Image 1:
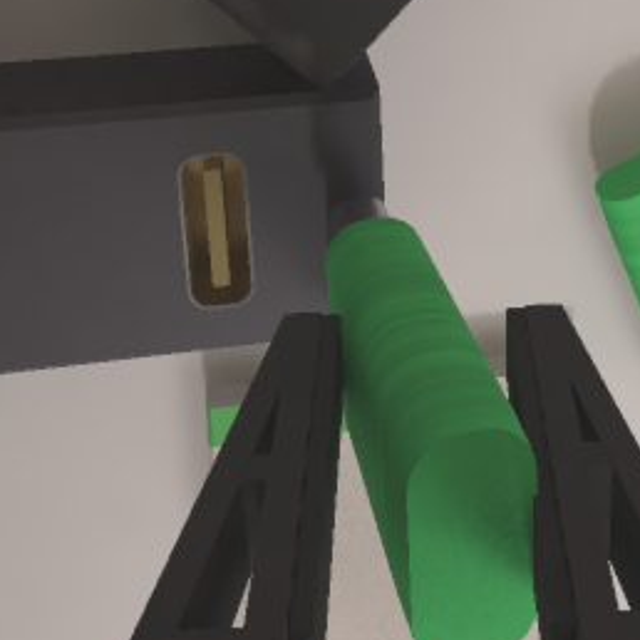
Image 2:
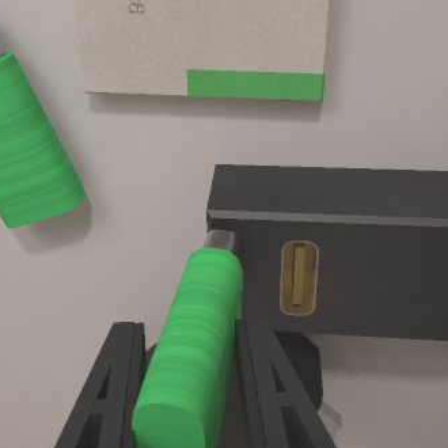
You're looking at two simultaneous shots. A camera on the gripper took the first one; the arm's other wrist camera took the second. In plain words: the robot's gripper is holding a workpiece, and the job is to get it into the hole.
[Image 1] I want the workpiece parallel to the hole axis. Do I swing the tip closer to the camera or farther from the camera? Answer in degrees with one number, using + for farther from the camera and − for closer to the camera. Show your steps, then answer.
Tip at (360,271)
30 mm back along its center line: (422,422)
If it were straight, that would be at (395,425)
The difference has a component of 2.1 px farther from the camera
At about 9.57 px/mm, that's 2.1 / 9.57 = 0.2 mm
Its tail end leans asin(0.2 / 30) = 0° that way
Answer: 0

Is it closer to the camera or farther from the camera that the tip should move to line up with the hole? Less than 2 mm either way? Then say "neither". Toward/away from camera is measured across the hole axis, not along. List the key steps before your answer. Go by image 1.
Image 1: tip at (360,271), hole at (216,232)
Image 2: tip at (222,267), hole at (298,279)
Let g be the gap along the axis, d the offset away from image 1's camera, and s the offset to the right in image 1
s ≈ 15.8 mm
In image 1 it looks 4.6 mm out along the axis: 0.43 g + 0.9 d - 0.12 s = 4.6
In image 2 it looks -2.8 mm out along the axis: 0.6 g - 0.8 d - 0.04 s = -2.8
Solving: g = 3.7 mm, d = 5.5 mm
Answer: Closer
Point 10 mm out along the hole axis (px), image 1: (215,272)
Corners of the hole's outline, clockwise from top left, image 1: (179,159), (241,153), (252,301), (192,308)
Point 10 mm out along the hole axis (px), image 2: (300,309)
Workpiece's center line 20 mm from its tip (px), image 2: (204,331)
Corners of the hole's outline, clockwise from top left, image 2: (283,241), (317,243), (312,314), (281,313)
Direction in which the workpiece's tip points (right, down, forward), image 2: [0.19, -0.42, 0.89]
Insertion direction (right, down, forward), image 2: [0.11, -0.42, 0.90]
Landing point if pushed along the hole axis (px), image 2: (224,256)
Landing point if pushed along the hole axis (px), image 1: (357,256)

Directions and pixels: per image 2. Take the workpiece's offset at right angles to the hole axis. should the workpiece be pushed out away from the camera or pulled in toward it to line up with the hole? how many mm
pushed out away from the camera, 4.7 mm

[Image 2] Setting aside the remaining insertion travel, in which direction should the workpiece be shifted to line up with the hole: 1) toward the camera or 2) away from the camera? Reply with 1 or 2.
2
